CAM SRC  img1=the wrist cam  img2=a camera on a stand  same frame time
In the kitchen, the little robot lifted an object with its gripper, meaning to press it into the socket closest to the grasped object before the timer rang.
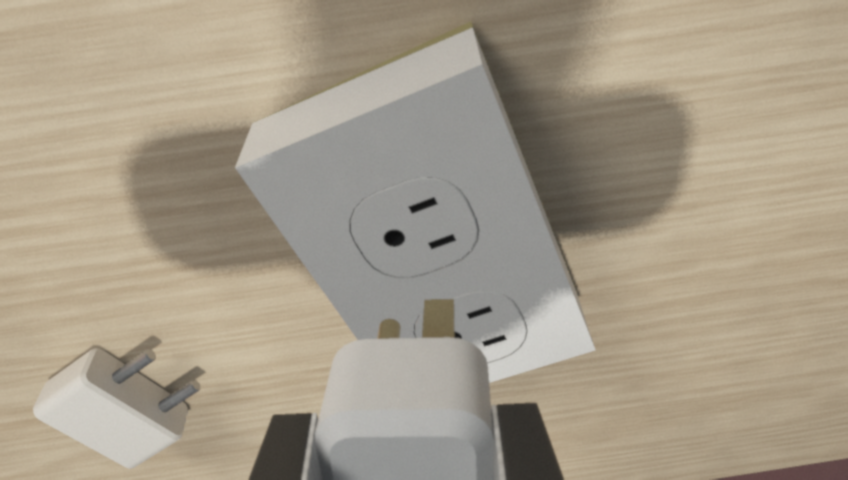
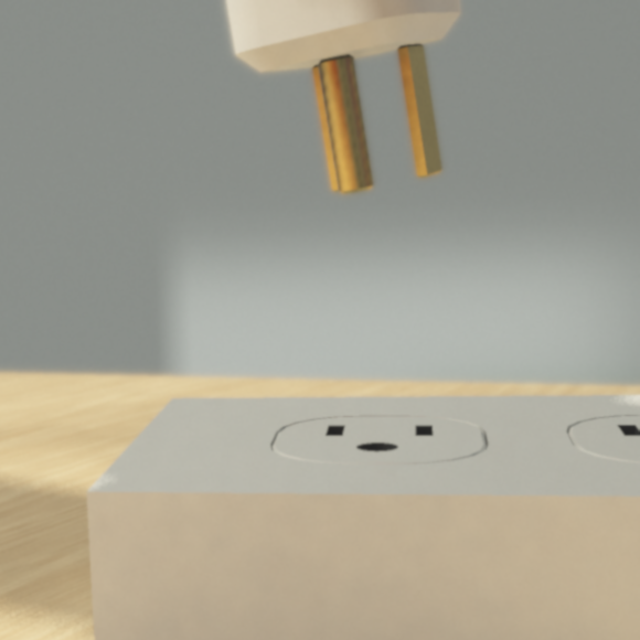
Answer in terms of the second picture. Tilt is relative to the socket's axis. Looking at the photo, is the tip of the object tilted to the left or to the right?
To the right.
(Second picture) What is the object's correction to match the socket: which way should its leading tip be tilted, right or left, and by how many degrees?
Left, 8 degrees
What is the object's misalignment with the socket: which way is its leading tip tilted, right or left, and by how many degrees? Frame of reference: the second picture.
Right, 8 degrees
